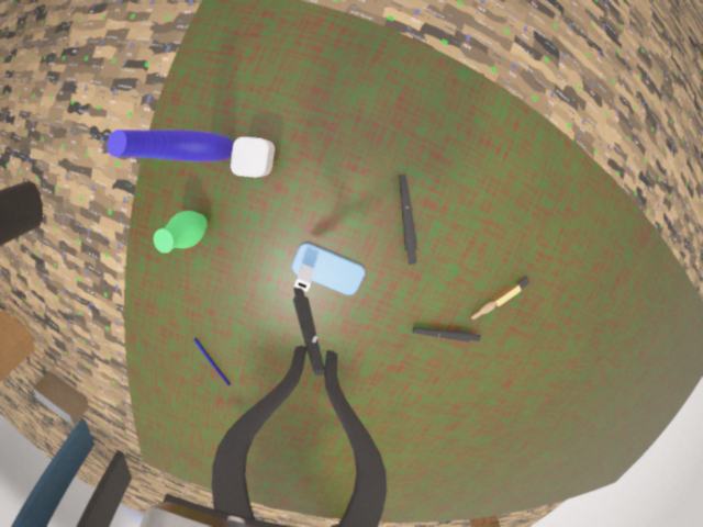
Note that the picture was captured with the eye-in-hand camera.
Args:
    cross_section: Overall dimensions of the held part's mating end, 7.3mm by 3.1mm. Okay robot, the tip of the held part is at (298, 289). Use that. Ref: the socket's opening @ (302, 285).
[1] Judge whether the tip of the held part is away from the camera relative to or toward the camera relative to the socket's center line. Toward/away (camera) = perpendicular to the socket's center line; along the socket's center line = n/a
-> toward
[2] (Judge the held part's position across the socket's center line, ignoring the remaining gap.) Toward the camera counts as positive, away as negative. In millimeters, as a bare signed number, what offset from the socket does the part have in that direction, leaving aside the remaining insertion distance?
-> 4.0
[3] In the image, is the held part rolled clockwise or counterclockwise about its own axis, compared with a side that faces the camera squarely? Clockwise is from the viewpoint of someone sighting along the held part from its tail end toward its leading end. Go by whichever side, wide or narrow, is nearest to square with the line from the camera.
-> clockwise
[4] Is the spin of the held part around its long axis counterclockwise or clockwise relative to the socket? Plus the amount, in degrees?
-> Unclear from this view: probably between 0° and 31° counterclockwise. I'd look again from closer, or from another side.
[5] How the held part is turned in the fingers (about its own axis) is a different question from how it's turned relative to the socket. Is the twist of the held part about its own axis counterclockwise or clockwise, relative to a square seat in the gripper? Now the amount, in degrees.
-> Can't tell exactly from this view: somewhere between 28° clockwise and 3° counterclockwise. A closer look or another angle would help.
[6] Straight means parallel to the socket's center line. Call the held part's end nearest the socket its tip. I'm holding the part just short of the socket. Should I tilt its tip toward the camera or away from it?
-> Away from the camera.
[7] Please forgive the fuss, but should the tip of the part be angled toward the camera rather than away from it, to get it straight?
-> No
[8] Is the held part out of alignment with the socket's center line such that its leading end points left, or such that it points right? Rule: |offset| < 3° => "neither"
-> left
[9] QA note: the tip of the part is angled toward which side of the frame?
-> Left
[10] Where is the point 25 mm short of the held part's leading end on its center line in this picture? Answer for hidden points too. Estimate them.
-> (303, 309)
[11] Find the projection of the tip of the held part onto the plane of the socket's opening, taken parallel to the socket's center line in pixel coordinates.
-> (301, 280)
